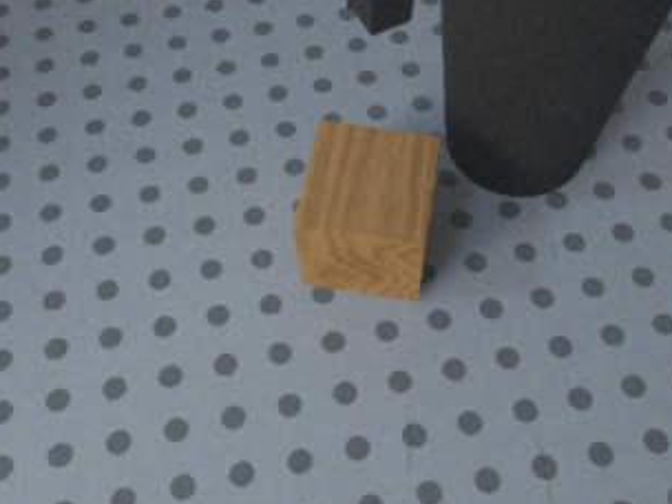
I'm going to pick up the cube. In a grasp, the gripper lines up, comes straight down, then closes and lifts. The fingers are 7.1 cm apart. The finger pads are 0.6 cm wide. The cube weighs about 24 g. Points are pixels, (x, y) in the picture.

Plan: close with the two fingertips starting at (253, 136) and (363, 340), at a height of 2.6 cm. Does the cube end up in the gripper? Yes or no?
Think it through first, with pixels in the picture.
Way in: clear.
The fingers overlap it by 0.9 cm from their tips.
They meet a corner or a slope.
That's too steep for friction to hold.
Answer: No
